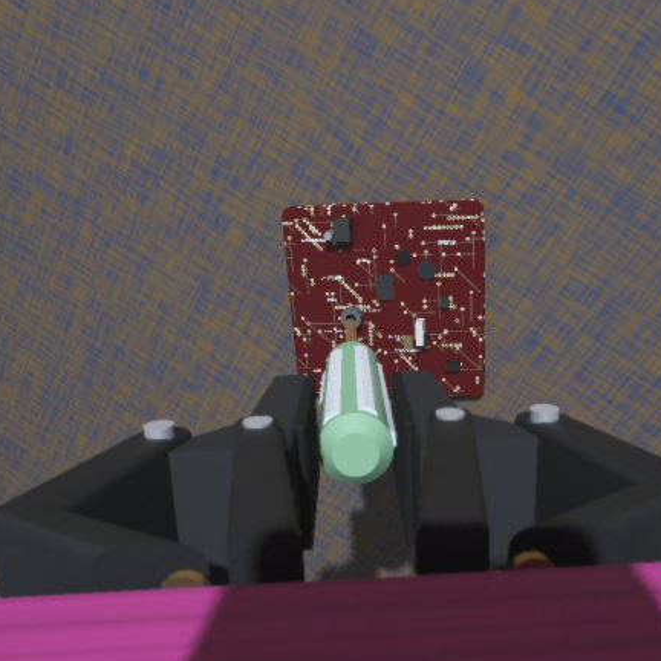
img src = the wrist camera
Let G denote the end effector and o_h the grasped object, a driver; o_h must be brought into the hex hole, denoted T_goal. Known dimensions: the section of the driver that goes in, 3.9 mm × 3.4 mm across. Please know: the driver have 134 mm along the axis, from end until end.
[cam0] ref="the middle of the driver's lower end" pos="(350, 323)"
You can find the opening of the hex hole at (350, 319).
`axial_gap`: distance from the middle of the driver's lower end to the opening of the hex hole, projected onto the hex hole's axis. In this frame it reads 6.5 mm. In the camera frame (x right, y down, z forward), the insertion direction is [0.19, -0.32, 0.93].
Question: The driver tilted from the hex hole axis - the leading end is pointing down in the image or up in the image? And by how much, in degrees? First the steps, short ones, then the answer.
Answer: Leading end at (350, 323)
50 mm back along its center line: (351, 353)
If it were straight, that would be at (313, 363)
The difference has a component of 10.8 px up in the image
At about 2.97 px/mm, that's 10.8 / 2.97 = 3.6 mm
Its back end leans asin(3.6 / 50) = 4° that way, so its leading end points down in the image
=> down, 4°
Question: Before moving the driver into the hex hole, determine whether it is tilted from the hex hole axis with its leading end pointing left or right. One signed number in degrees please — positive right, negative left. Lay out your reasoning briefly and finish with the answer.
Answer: Leading end at (350, 323)
50 mm back along its center line: (351, 353)
If it were straight, that would be at (313, 363)
The difference has a component of 37.2 px right
At about 3.03 px/mm, that's 37.2 / 3.03 = 12.3 mm
Its back end leans asin(12.3 / 50) = 14° that way, so its leading end points left
=> -14
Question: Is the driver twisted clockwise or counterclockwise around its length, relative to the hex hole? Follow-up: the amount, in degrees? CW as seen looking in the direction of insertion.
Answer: Unclear from this view: somewhere between 7° clockwise and 31° counterclockwise. A closer look or another angle would help.
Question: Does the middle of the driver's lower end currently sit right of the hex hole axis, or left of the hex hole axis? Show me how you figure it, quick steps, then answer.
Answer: Leading end at (350, 323), hex hole at (350, 319)
Gap along the axis ≈ 6.5 mm
Pushed straight in, it lands at (354, 319)
Its miss has a component of 3.9 px right
Scale that way ≈ 2.42 px/mm
Offset = 3.9 / 2.42 = 1.6 mm
=> right
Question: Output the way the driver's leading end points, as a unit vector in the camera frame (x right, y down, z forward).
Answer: [-0.06, -0.26, 0.96]
